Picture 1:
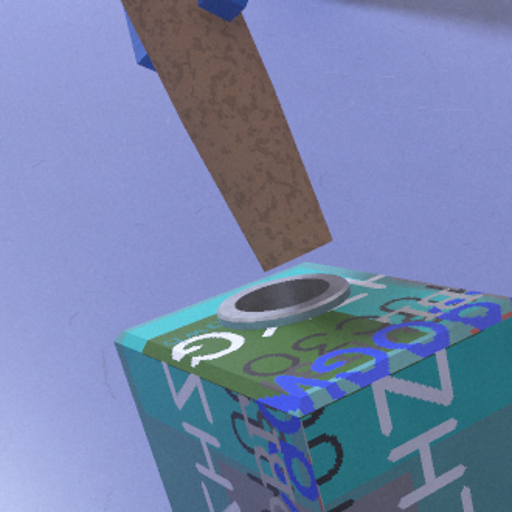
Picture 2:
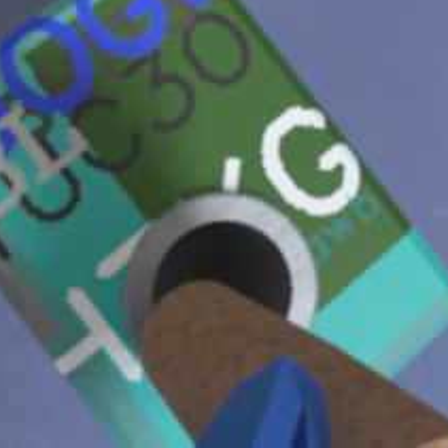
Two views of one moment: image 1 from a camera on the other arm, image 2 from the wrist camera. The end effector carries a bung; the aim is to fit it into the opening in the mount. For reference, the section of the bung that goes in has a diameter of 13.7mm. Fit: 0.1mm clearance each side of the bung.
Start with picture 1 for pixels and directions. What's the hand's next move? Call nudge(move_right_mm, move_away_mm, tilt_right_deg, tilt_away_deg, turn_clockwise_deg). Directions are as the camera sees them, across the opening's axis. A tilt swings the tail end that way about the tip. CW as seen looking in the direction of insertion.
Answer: nudge(-3.7, -3.2, 12, -13, 0)
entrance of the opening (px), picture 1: [282, 294]
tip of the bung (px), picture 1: [298, 256]
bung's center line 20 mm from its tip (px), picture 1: [236, 123]
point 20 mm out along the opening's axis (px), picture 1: [246, 153]
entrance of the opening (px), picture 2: [223, 292]
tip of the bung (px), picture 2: [196, 339]
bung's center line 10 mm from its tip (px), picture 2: [234, 374]
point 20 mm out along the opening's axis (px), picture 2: [255, 315]
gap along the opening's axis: 4 mm
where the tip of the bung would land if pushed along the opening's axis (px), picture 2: [191, 334]
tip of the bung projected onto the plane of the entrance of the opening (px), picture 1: [305, 283]
